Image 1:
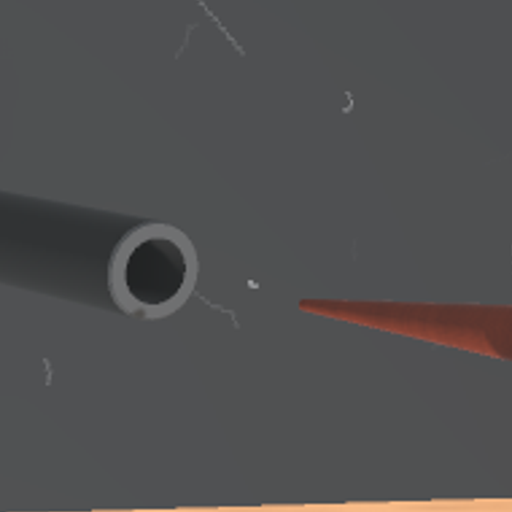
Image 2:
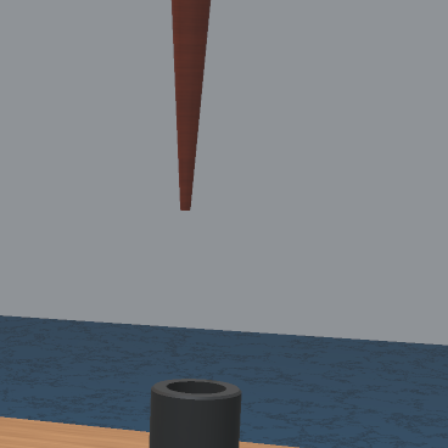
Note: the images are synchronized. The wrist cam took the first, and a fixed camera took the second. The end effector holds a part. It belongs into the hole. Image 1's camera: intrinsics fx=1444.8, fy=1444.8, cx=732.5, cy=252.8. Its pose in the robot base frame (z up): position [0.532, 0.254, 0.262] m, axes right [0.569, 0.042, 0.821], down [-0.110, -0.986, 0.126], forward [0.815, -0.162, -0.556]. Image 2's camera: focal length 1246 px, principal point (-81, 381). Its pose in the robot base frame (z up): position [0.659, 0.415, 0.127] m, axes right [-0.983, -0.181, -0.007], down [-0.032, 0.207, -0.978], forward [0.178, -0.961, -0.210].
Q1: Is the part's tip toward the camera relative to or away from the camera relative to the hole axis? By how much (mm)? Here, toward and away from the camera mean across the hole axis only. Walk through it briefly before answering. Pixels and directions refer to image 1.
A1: Image 1: tip at (303, 304), hole at (155, 271)
Image 2: tip at (185, 210), hole at (196, 387)
Let g be the gap along the axis, d the offset away from image 1's camera, and s the offset downward in image 1
s ≈ 0.0 mm
In image 1 it looks 18.4 mm out along the axis: 0.57 g + 0.82 d = 18.4
In image 2 it looks 27.6 mm out along the axis: 0.98 g + 0.06 d + 0.2 s = 27.6
Solving: g = 28.0 mm, d = 3.0 mm
Answer: Away, 3.0 mm
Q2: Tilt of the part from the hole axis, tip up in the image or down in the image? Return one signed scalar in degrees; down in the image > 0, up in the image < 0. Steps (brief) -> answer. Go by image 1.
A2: Tip at (303, 304)
30 mm back along its center line: (470, 327)
If it were straight, that would be at (468, 341)
The difference has a component of 14.3 px up in the image
At about 8.44 px/mm, that's 14.3 / 8.44 = 1.7 mm
Its tail end leans asin(1.7 / 30) = 3° that way, so its tip points down in the image
Answer: 3
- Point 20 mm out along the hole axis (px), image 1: (246, 291)
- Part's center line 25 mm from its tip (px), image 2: (189, 44)
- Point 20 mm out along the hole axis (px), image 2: (201, 262)
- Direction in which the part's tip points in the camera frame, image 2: [0.03, 0.97, 0.26]
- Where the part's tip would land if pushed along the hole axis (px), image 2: (178, 385)
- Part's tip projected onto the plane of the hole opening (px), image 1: (173, 275)
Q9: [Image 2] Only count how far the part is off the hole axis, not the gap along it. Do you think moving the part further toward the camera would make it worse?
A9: No
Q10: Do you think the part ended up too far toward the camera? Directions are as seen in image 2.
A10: No
